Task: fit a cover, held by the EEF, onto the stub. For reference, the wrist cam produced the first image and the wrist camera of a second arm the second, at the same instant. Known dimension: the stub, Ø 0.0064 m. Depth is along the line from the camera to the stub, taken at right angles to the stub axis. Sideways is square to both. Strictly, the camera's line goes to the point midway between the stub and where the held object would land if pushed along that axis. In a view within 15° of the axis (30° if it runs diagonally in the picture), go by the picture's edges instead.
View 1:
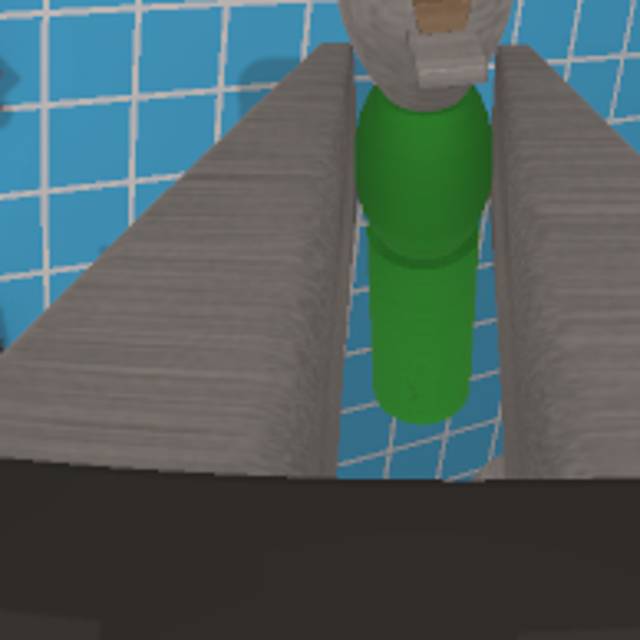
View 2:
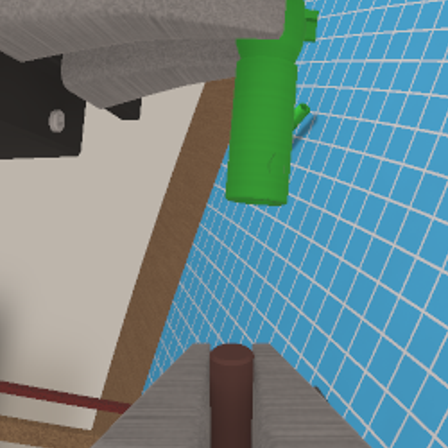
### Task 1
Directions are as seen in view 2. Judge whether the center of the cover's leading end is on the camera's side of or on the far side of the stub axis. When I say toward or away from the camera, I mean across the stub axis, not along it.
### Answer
Far side
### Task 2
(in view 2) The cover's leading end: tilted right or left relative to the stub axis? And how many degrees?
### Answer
4° left
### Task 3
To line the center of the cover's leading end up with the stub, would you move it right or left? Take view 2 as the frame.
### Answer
Left
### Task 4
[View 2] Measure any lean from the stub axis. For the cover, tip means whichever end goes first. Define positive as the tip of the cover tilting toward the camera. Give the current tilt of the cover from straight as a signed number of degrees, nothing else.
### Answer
19
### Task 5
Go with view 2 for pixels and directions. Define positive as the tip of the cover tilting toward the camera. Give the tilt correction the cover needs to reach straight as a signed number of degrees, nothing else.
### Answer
-19
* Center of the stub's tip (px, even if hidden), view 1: (559, 490)
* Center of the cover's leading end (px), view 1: (421, 387)
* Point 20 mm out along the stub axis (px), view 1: (634, 404)
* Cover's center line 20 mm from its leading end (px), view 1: (422, 262)
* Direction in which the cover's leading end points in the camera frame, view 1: [-0.01, 0.80, 0.60]
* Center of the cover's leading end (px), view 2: (256, 201)
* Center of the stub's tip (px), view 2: (231, 351)
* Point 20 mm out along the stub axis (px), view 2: (232, 215)
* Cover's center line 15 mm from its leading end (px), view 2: (263, 117)
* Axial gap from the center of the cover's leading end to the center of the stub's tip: 16 mm
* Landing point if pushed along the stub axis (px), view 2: (254, 289)
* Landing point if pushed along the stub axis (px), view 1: (375, 460)
